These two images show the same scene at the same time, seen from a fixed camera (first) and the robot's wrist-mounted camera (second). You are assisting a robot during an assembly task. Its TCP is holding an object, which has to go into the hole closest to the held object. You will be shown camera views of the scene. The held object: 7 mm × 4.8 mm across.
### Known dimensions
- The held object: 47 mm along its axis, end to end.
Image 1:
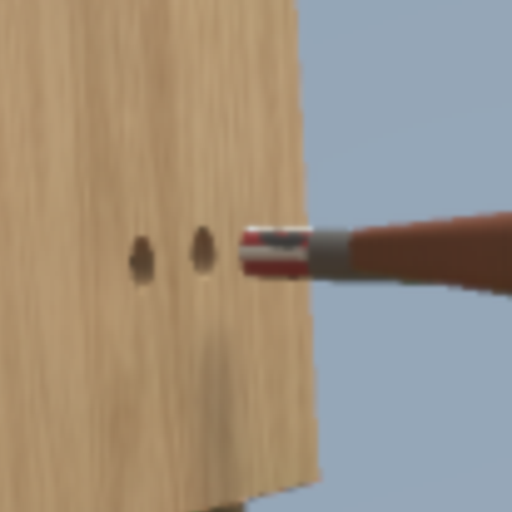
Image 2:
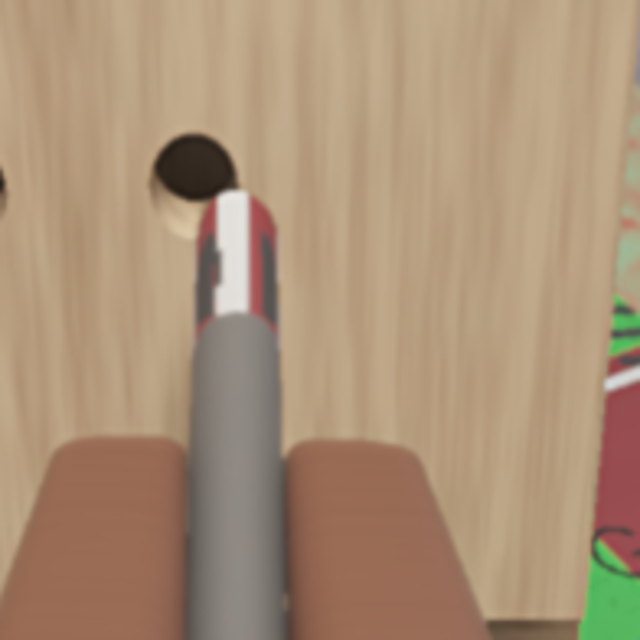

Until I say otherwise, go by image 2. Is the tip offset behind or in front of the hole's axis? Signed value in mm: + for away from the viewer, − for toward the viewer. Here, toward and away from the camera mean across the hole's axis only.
0.0
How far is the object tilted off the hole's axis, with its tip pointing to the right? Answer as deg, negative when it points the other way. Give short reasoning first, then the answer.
Tip at (236, 241)
30 mm back along its center line: (235, 605)
If it were straight, that would be at (239, 602)
The difference has a component of 4.1 px to the left
At about 21.08 px/mm, that's 4.1 / 21.08 = 0.2 mm
Its back end leans asin(0.2 / 30) = 0° that way
Answer: 0
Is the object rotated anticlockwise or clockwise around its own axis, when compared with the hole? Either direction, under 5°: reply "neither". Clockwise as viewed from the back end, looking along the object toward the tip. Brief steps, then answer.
Across its tip, its midline runs from (194, 240) to (278, 242)
Matched to the hole, that would run from (194, 242) to (278, 241)
So it's rolled about 2° clockwise
Answer: neither
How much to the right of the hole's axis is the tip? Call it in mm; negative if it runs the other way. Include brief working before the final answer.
Tip at (236, 241), hole at (194, 185)
Gap along the axis ≈ 5.8 mm
Pushed straight in, it lands at (236, 185)
Its miss has a component of 41.8 px to the right
Scale that way ≈ 16.97 px/mm
Offset = 41.8 / 16.97 = 2.5 mm
Answer: 2.5
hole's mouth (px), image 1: (203, 253)
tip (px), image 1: (248, 253)
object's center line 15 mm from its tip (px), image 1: (339, 256)
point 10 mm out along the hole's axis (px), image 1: (263, 255)
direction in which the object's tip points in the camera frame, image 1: [-0.86, -0.09, 0.51]
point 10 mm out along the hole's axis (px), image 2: (192, 285)
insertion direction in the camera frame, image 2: [0.04, -0.60, 0.80]
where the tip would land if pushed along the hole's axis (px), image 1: (214, 252)
